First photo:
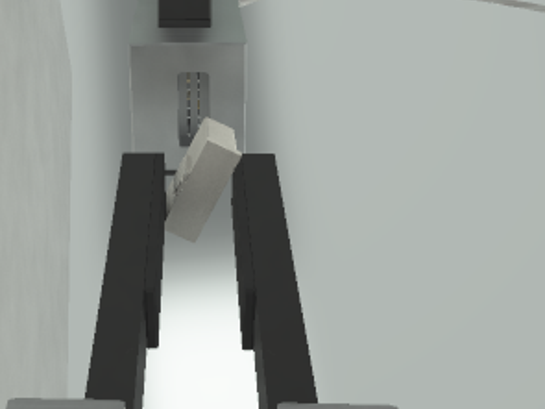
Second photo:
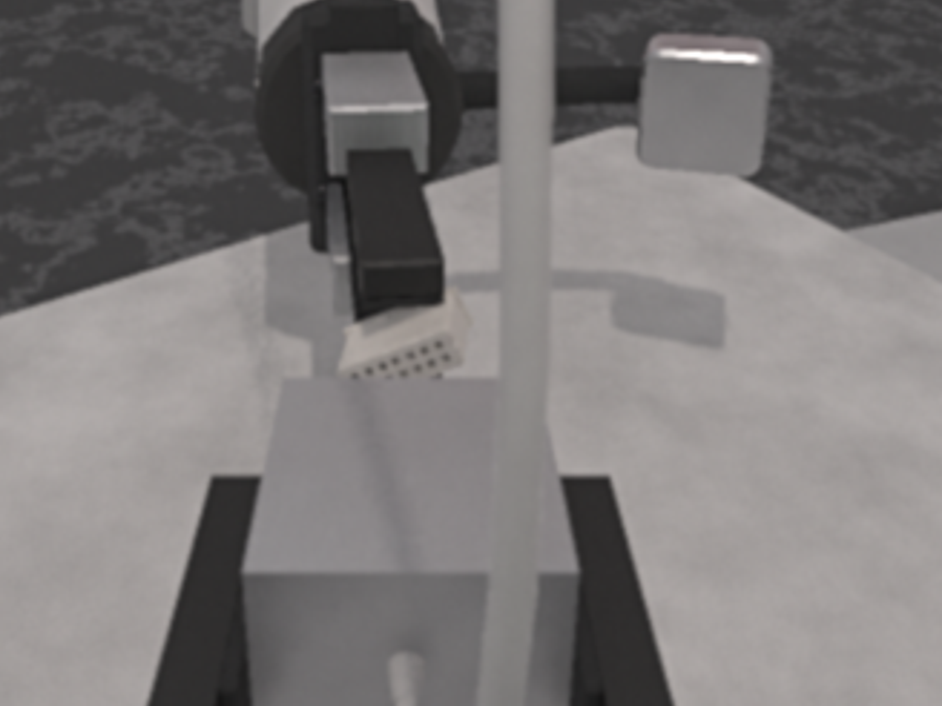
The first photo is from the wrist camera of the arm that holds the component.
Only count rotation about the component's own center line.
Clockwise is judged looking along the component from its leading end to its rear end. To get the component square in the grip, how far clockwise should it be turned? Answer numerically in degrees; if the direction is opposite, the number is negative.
26

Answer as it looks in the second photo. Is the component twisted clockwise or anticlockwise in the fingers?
anticlockwise
